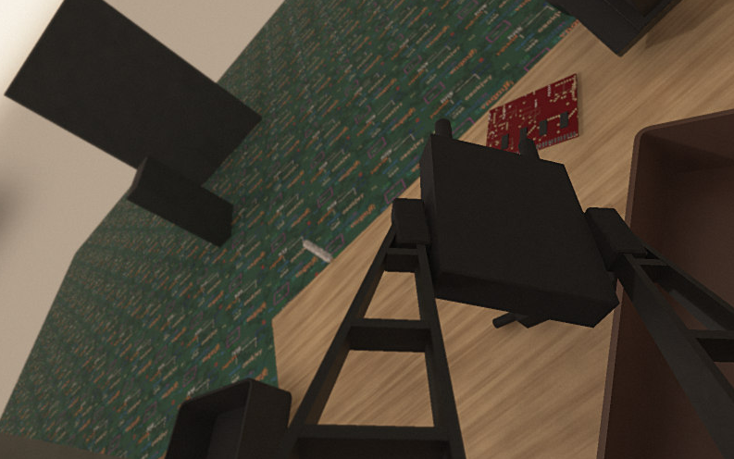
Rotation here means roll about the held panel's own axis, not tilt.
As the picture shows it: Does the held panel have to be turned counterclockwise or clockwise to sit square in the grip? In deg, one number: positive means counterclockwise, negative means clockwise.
9
